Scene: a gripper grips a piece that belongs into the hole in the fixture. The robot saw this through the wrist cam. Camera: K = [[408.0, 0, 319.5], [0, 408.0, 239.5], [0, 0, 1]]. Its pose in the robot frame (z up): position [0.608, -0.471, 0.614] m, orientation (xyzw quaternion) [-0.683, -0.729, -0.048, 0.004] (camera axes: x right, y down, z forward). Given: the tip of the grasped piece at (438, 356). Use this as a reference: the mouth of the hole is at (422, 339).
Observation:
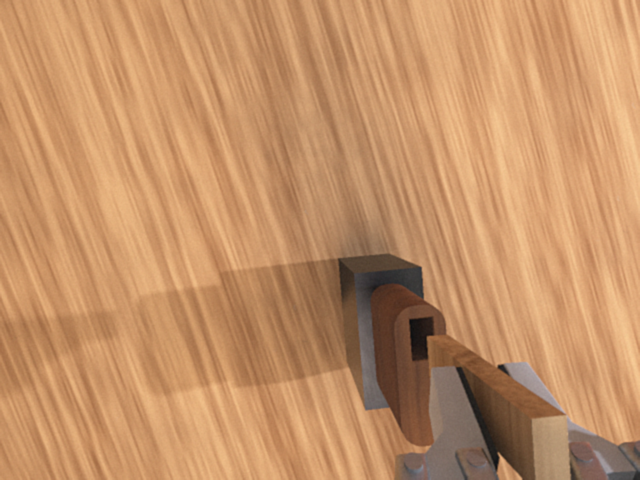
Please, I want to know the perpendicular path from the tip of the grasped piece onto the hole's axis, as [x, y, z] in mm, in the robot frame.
[-0.1, 0.5, 0.0]
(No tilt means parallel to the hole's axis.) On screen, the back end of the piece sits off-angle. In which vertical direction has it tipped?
Up
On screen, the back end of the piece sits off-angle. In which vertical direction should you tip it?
Down
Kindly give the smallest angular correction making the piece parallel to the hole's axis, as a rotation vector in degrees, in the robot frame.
[0, 2, 0]
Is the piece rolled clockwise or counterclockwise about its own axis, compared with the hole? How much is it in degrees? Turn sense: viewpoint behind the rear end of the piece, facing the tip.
Clockwise, 1°
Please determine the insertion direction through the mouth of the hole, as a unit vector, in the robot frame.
[0.00, 0.00, -1.00]
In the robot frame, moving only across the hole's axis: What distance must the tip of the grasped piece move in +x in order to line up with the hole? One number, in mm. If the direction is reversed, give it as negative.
-0.1
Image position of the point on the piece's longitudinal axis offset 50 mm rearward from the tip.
(503, 412)
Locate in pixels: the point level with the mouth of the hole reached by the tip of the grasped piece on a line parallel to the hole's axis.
(421, 339)
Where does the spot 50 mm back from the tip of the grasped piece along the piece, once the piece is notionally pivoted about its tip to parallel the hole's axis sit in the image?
(503, 419)
